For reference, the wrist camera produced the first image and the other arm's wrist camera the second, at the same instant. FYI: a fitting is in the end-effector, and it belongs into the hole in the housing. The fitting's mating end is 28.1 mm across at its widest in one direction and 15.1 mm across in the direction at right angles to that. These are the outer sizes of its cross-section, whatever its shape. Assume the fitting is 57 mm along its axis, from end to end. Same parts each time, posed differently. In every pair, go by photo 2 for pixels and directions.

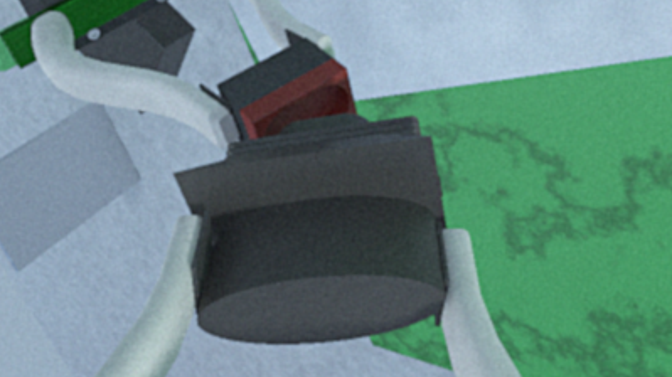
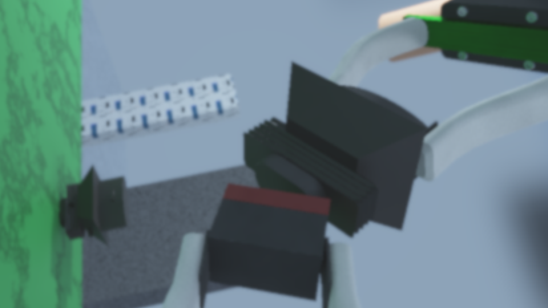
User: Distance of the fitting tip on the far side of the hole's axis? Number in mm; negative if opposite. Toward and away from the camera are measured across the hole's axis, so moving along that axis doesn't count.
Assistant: 0

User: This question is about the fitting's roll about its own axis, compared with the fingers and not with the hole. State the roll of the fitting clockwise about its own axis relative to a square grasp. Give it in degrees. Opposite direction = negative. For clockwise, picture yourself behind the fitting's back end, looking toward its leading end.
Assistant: -14

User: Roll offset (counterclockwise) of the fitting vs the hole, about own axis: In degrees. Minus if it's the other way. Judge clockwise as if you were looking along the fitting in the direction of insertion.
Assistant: 0

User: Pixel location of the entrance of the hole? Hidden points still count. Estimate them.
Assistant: (277, 212)

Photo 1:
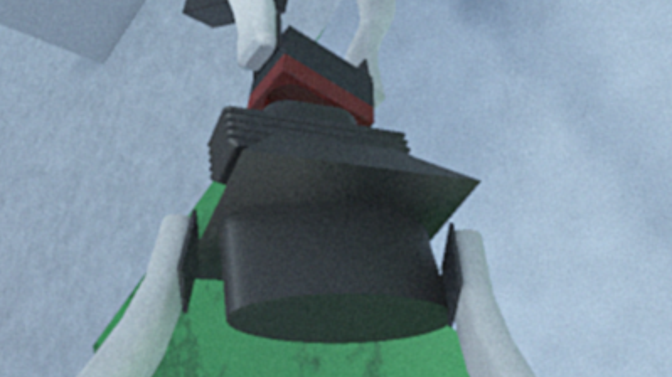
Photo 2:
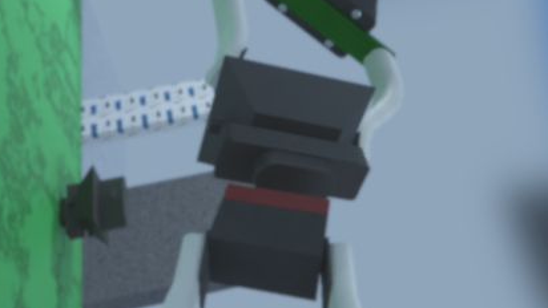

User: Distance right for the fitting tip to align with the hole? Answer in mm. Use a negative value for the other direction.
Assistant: -4

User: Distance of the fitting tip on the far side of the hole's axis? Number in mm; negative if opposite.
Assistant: -5

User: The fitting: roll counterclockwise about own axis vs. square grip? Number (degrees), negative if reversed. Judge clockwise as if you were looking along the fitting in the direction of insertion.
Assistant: -21

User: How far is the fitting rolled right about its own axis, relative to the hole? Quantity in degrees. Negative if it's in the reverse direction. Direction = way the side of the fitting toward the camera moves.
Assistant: 14

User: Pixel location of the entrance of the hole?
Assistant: (277, 212)

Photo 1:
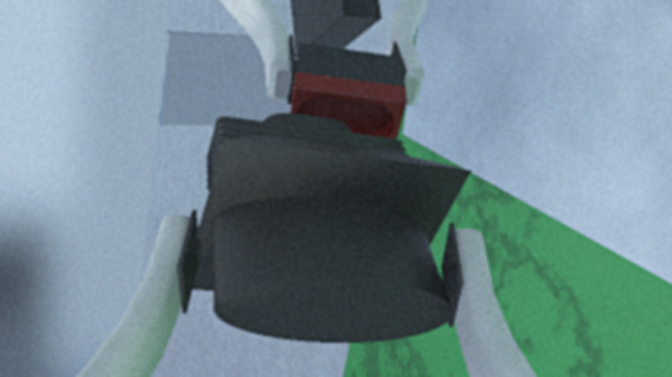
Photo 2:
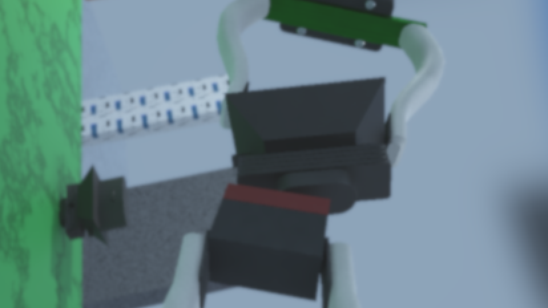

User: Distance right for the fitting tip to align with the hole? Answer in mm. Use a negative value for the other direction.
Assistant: -12

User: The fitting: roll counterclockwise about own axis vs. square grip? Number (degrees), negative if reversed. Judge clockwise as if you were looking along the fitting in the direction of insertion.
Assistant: -15

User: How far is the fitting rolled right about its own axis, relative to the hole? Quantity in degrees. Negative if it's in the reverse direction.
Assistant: -9

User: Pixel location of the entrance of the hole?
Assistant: (277, 212)
